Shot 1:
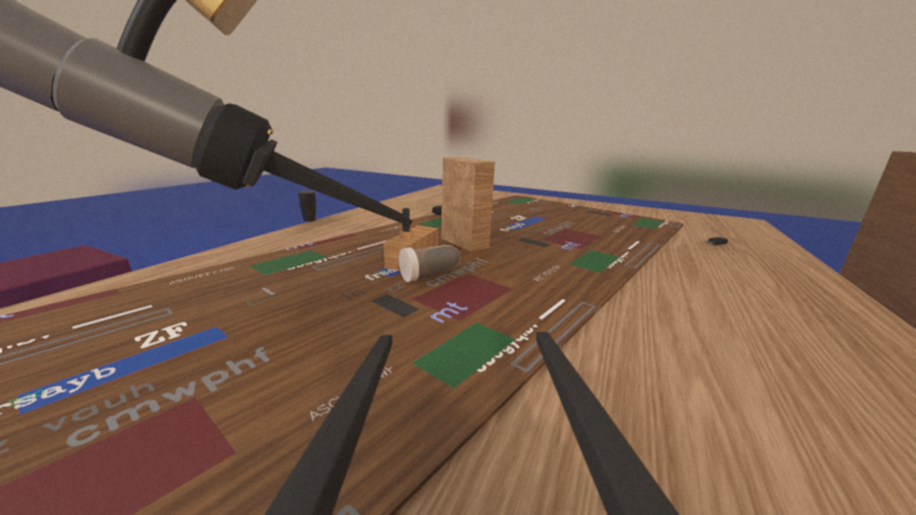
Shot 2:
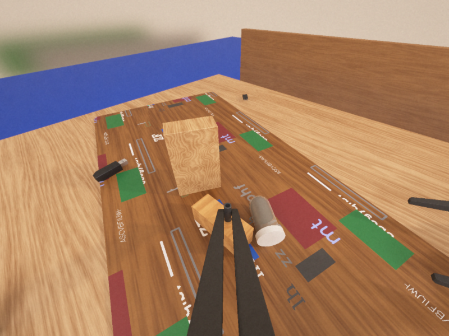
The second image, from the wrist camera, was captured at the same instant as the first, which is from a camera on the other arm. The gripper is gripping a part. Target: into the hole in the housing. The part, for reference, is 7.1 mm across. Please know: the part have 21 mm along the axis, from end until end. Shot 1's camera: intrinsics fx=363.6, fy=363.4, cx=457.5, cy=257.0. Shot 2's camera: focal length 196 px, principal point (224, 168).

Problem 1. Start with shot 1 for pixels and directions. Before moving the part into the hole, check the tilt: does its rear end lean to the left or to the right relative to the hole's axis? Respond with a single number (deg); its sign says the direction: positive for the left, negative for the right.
-0.4

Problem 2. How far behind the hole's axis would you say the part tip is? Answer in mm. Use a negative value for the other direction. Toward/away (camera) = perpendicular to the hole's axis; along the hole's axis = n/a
0.0
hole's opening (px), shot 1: (406, 230)
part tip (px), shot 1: (406, 230)
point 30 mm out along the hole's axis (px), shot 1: (405, 198)
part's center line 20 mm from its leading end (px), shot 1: (406, 209)
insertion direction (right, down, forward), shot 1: [-0.03, 0.94, 0.35]
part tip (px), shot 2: (227, 218)
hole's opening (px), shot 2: (227, 218)
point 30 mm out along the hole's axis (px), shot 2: (227, 199)
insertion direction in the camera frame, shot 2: [0.03, 0.75, 0.66]
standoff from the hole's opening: 0.2 mm
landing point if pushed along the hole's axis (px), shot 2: (227, 219)
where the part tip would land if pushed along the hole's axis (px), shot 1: (406, 230)
